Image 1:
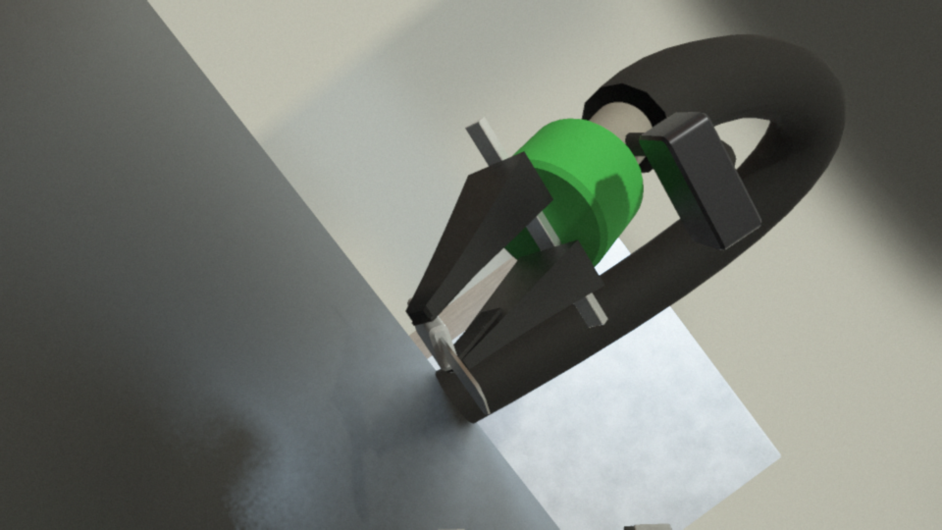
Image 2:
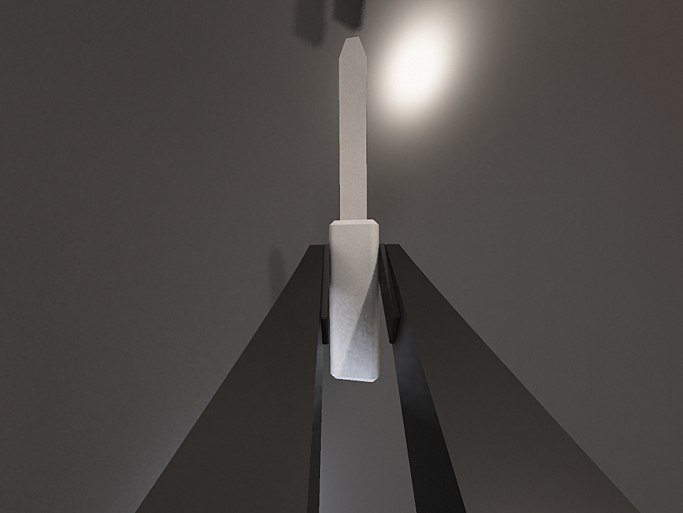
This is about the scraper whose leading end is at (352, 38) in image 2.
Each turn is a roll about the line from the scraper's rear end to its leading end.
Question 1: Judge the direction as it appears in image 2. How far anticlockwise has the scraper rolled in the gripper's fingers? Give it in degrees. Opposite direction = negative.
15
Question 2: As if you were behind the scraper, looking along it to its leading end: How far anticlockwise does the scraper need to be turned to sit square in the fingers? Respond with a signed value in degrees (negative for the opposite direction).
-15
